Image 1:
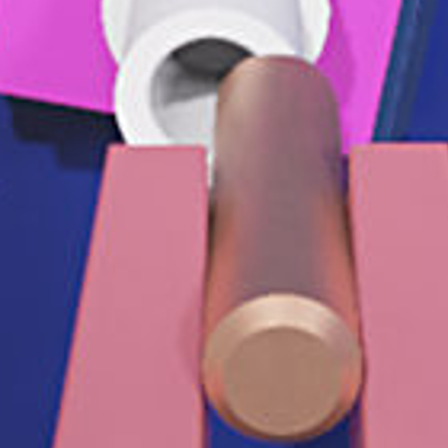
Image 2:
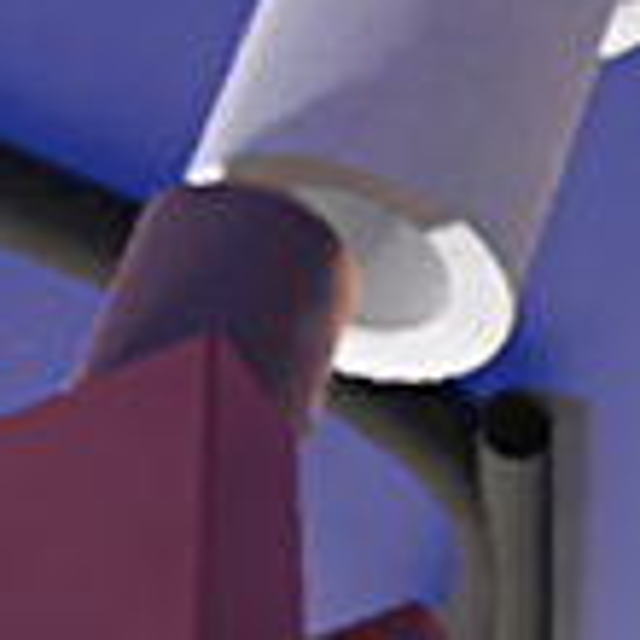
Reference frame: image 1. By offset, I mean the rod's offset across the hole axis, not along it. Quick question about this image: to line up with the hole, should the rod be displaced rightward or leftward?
It should be displaced leftward.
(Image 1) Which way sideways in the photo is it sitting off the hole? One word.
right
